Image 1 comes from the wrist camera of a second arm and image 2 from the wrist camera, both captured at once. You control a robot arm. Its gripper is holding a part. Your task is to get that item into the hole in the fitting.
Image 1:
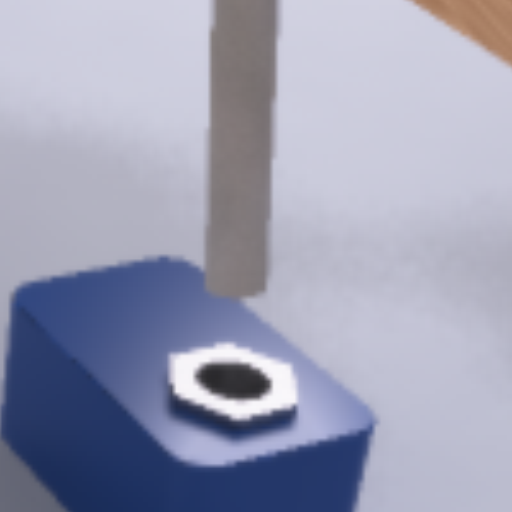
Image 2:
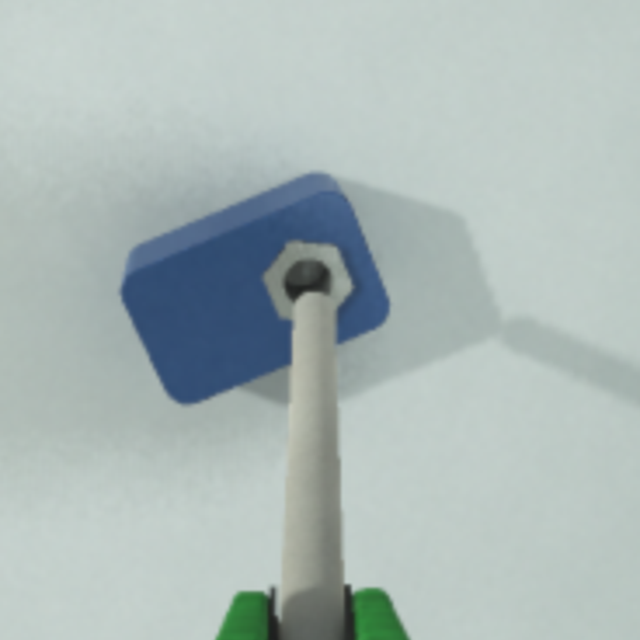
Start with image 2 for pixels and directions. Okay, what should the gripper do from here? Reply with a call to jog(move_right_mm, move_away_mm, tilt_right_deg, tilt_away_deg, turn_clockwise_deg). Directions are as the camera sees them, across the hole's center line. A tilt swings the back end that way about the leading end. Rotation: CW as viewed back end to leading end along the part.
jog(0.7, -1.9, 7, -4, 0)
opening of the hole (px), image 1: (233, 380)
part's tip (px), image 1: (235, 285)
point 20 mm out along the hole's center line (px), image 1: (253, 263)
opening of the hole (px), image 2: (308, 282)
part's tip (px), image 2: (314, 310)
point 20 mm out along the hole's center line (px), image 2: (316, 306)
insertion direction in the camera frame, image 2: [-0.10, -0.29, 0.95]
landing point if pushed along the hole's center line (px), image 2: (308, 291)
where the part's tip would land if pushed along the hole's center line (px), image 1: (219, 379)
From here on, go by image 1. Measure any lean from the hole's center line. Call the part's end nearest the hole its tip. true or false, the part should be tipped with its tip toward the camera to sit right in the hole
false
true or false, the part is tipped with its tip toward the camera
true
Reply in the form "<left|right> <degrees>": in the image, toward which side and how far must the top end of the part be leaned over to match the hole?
right 6.9
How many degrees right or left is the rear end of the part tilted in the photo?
6.9° left.
